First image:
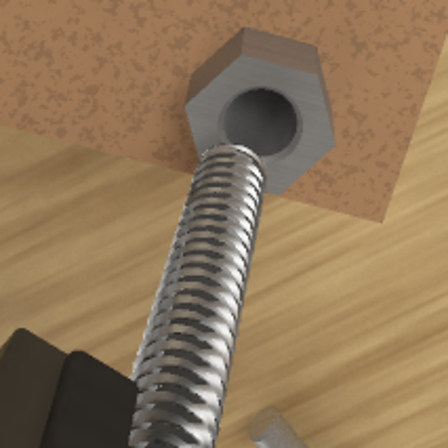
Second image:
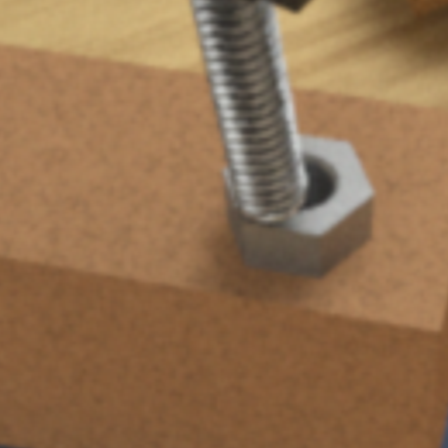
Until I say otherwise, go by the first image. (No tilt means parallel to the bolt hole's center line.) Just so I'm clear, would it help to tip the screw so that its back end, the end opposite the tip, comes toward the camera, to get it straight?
Yes

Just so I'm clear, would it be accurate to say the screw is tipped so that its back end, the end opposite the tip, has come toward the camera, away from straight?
No

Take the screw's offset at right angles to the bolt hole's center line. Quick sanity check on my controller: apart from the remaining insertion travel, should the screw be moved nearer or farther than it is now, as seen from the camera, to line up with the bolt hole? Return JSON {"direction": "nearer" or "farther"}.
{"direction": "nearer"}

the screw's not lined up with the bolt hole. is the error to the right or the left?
to the left

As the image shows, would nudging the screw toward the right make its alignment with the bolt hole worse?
No

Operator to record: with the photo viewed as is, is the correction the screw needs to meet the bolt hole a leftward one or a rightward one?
Rightward

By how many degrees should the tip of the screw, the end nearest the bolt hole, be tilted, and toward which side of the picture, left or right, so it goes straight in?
6° to the left

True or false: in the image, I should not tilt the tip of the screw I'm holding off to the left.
False
